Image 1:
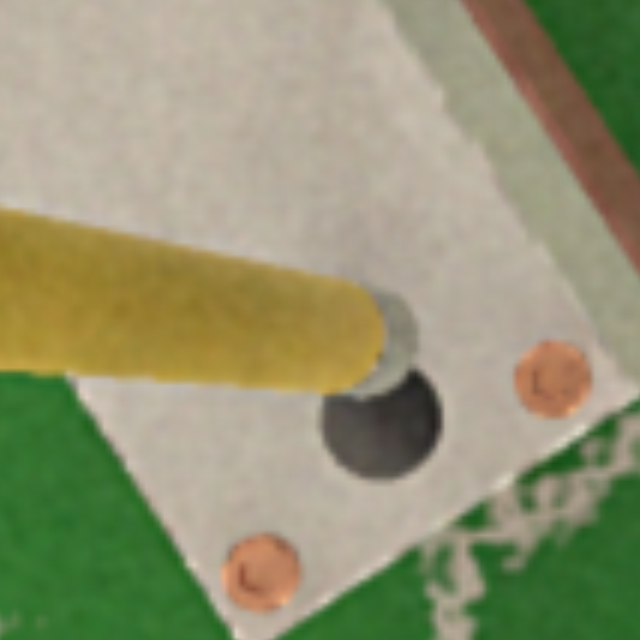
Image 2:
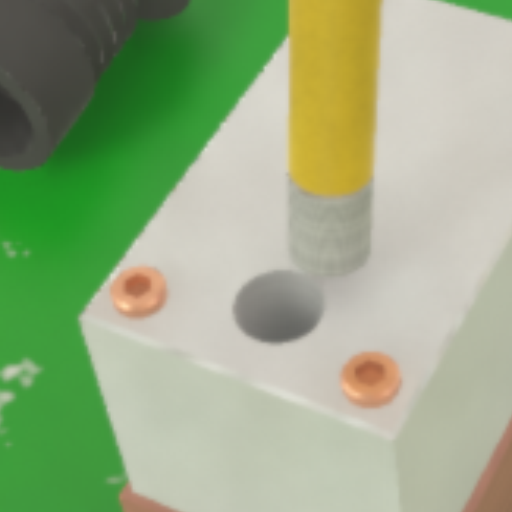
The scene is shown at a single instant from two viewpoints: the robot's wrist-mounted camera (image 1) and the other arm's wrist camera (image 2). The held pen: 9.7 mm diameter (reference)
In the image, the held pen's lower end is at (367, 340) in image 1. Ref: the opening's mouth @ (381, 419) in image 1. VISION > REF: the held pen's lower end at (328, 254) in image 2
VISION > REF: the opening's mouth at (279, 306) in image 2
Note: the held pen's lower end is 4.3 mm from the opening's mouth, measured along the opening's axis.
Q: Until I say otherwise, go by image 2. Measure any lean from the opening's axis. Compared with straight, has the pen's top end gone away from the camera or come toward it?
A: Away
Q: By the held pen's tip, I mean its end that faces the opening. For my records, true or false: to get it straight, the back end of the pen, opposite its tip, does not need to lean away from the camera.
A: True
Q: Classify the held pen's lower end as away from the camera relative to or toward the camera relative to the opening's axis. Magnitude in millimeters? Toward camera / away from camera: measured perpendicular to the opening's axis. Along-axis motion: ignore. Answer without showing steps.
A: 3.2 mm away
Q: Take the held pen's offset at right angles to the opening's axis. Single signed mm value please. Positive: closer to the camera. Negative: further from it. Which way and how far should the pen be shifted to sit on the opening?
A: 3.2
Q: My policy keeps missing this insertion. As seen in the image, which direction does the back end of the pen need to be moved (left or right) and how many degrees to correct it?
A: Left, 6 degrees
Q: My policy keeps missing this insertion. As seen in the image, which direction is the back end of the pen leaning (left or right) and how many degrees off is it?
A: Right, 6 degrees
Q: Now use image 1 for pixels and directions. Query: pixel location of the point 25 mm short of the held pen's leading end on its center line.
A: (290, 330)
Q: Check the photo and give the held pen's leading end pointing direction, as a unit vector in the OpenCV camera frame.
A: [0.06, 0.18, 0.98]
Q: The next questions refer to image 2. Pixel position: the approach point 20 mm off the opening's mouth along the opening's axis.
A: (260, 193)
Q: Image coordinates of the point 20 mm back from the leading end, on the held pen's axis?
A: (332, 122)
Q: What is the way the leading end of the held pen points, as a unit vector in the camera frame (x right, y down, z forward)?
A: [0.00, 0.74, 0.68]
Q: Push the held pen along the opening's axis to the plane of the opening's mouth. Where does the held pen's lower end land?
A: (331, 277)
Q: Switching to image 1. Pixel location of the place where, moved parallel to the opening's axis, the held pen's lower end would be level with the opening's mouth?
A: (376, 335)
